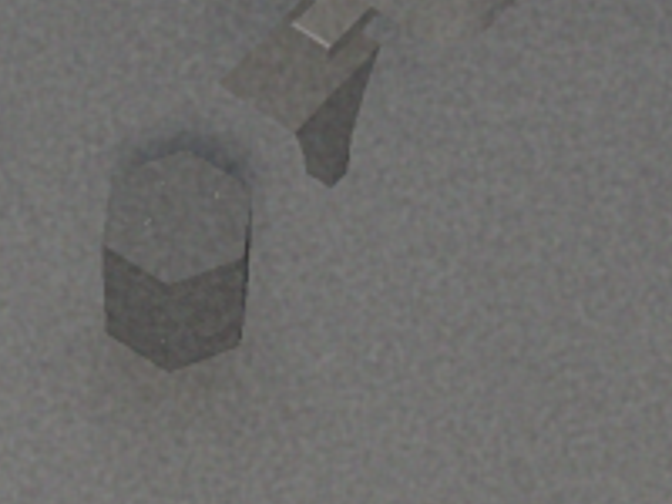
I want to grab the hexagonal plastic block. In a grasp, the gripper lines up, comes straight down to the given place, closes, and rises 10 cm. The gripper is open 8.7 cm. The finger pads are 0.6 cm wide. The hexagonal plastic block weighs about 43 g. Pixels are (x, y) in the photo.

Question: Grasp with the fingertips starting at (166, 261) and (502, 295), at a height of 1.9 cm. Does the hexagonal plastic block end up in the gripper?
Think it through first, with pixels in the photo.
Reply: Way in: a finger hits the hexagonal plastic block at (159, 218).
Answer: No.
